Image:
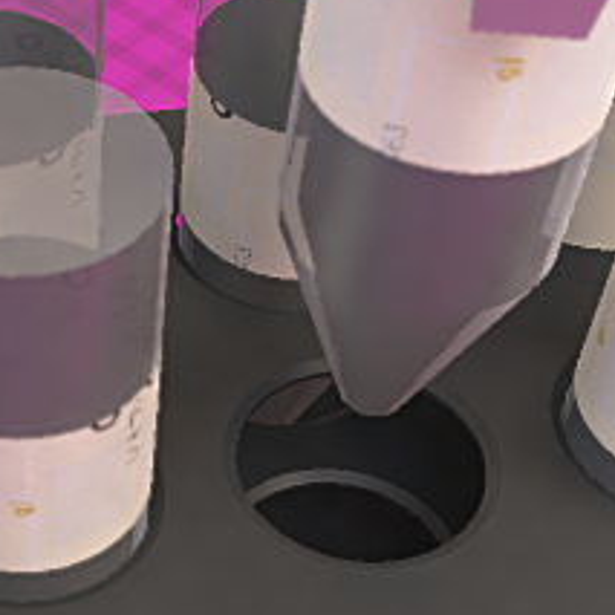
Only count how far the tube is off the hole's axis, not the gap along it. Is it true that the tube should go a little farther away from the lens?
No
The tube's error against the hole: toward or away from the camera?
Away
